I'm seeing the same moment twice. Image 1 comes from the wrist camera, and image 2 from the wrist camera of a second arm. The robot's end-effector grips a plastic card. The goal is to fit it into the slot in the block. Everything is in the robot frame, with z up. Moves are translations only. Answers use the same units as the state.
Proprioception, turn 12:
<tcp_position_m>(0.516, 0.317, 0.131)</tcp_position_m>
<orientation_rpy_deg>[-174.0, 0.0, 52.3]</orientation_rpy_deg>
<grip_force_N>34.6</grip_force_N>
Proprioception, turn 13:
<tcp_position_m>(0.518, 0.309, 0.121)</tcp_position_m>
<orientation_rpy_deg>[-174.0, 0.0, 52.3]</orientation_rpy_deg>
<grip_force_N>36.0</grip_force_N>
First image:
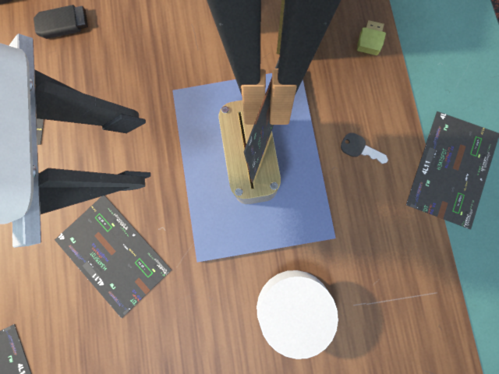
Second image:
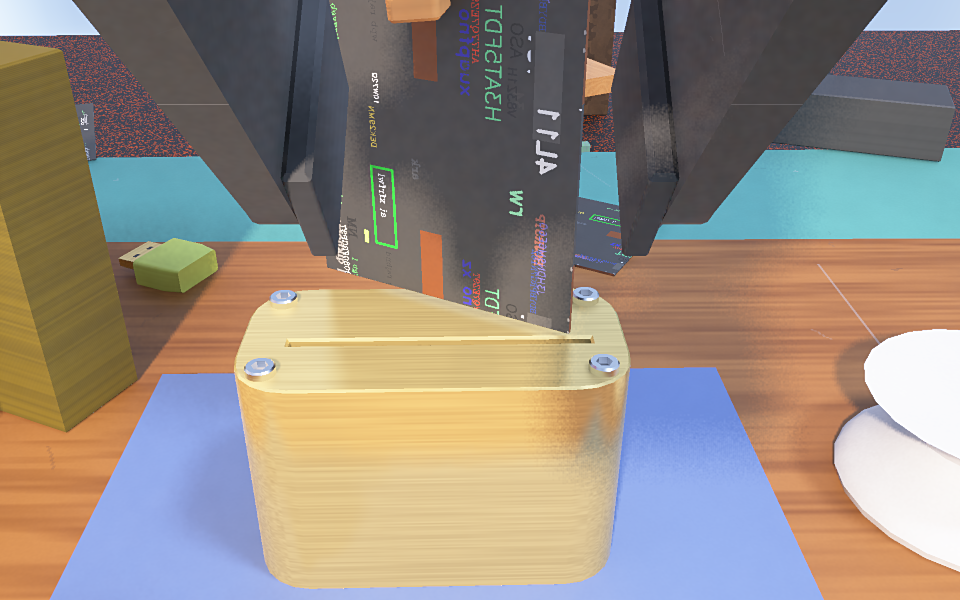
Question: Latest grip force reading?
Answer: 36.0 N

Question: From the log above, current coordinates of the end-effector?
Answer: (0.518, 0.309, 0.121)
